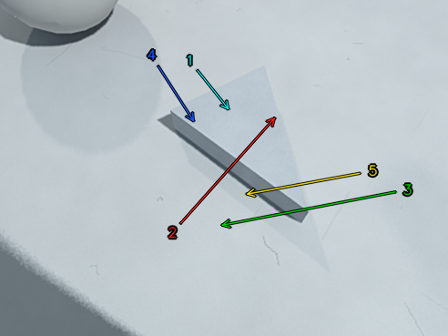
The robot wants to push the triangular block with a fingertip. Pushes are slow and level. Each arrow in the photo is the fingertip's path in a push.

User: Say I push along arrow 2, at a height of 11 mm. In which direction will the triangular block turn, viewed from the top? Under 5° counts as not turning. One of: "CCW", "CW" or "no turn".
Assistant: CCW
